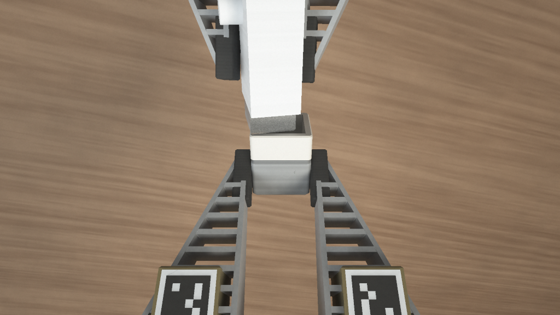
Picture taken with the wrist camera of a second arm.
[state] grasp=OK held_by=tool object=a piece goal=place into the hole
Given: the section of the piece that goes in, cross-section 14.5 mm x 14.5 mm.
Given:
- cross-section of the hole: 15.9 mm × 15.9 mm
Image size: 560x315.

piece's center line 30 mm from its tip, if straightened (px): (267, 29)
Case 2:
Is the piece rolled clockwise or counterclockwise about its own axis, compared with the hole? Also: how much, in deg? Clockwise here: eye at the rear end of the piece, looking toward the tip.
counterclockwise, 12 deg
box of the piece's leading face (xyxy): [246, 114, 294, 134]
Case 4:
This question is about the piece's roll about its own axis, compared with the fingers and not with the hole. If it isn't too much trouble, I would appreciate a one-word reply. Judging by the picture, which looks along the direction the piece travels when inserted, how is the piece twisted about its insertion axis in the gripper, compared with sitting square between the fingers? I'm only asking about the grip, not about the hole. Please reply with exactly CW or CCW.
CCW
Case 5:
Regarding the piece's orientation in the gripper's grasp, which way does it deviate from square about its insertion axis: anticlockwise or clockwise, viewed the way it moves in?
Anticlockwise
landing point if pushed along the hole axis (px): (269, 126)
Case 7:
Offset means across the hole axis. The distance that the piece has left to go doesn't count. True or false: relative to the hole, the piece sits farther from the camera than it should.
False
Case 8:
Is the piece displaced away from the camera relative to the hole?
No
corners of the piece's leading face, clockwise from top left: (246, 117), (284, 114), (294, 130), (251, 134)
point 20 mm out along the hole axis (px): (281, 64)
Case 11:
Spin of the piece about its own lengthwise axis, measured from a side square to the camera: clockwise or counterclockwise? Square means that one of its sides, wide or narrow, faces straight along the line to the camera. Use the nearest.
counterclockwise
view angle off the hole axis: 66 deg
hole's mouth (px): (281, 123)
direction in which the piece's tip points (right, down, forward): [0.00, 0.86, 0.50]
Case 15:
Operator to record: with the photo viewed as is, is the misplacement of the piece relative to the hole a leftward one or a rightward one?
Leftward
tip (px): (269, 123)
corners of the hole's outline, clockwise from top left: (259, 114), (302, 114), (305, 133), (256, 133)
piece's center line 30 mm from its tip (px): (267, 29)
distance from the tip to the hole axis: 4.5 mm
